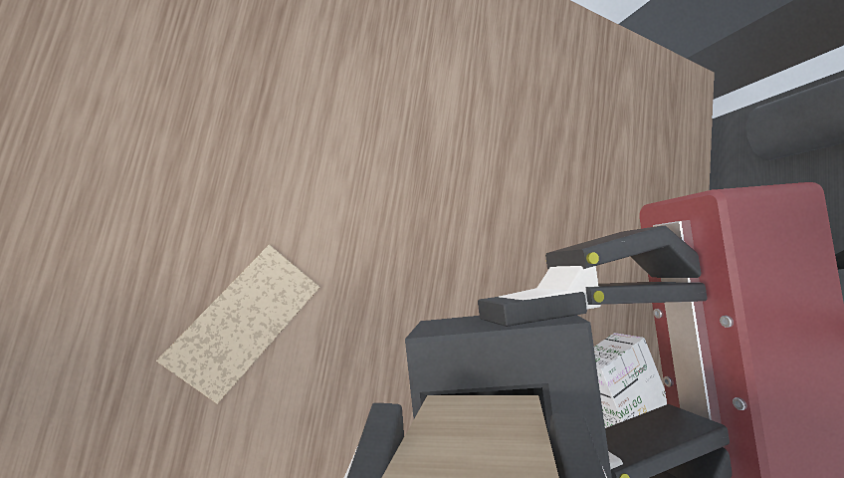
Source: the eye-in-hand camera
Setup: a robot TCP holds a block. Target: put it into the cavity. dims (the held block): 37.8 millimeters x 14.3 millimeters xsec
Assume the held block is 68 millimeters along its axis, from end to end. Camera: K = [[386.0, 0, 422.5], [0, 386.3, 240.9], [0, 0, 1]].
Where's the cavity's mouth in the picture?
(486, 419)
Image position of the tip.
(483, 416)
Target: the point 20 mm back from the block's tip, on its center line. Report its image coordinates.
(479, 443)
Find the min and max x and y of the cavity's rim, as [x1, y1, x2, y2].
[425, 389, 550, 448]
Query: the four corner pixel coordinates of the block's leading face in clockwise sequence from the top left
(428, 396), (537, 396), (540, 437), (431, 435)
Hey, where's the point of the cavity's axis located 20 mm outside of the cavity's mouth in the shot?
(488, 446)
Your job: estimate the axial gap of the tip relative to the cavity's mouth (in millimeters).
3
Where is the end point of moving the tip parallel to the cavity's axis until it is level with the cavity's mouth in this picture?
(482, 412)
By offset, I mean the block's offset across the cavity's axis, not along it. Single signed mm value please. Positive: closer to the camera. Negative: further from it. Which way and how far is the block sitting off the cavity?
2
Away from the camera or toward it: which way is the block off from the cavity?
toward
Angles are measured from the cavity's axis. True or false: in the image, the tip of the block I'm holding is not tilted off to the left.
True
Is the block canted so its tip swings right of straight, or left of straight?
Right
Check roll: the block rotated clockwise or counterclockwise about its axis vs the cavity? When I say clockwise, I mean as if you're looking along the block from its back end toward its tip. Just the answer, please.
clockwise
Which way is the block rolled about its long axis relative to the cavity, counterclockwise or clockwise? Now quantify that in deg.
2° clockwise
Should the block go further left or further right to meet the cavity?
right
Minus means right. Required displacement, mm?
-1 mm
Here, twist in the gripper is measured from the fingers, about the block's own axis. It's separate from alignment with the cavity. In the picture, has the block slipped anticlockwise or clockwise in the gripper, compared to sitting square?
anticlockwise
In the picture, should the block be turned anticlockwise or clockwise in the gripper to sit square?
clockwise
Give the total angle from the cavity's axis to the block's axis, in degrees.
4
